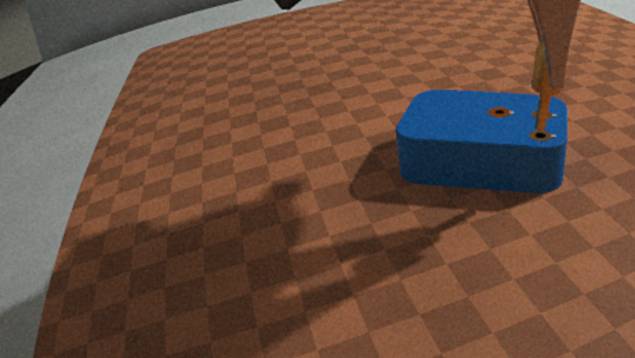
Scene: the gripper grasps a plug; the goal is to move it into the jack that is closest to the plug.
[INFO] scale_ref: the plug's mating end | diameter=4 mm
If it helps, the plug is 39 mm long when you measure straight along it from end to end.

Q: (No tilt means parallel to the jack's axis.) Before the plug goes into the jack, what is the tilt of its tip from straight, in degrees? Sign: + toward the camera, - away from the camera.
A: -8°
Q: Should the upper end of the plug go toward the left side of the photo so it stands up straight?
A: Yes
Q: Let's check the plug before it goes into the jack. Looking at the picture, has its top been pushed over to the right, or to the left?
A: Right
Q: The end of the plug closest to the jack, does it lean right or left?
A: It leans left.
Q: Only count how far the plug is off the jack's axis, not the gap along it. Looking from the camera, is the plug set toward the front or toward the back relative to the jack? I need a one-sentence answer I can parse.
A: It is set toward the front.
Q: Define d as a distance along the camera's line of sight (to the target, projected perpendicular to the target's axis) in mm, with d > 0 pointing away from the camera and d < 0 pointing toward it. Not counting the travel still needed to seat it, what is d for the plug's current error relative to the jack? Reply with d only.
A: -5
